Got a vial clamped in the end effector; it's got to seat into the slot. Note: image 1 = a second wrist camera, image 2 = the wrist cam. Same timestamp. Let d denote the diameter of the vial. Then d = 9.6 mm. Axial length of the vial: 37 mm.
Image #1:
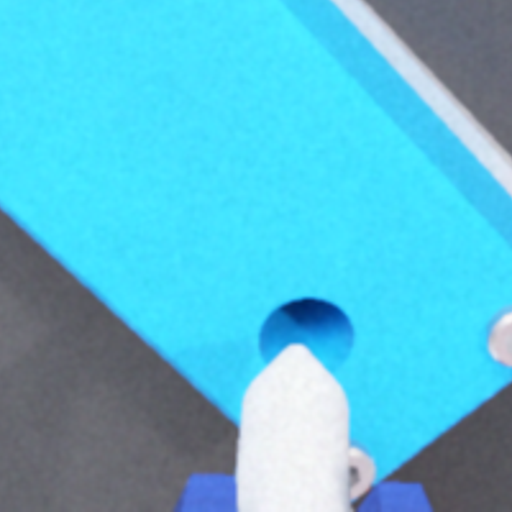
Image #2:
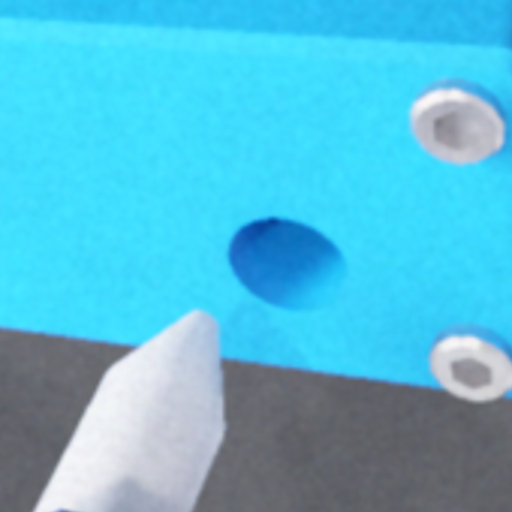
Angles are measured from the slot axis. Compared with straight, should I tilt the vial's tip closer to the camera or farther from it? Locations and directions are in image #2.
Farther from the camera.
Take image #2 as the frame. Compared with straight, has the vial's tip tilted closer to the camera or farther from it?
Closer to the camera.
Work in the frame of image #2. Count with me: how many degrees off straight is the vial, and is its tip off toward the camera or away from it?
4 degrees, toward the camera.
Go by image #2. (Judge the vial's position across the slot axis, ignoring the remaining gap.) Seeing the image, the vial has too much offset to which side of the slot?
The left
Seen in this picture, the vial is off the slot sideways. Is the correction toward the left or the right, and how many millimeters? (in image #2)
Toward the right, 4.9 mm
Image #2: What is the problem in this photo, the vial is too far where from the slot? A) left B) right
A
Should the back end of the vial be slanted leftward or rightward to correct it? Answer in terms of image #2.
It should be slanted rightward.
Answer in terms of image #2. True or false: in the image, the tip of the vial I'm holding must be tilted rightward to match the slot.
False
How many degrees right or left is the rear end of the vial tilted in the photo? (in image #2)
5° left.
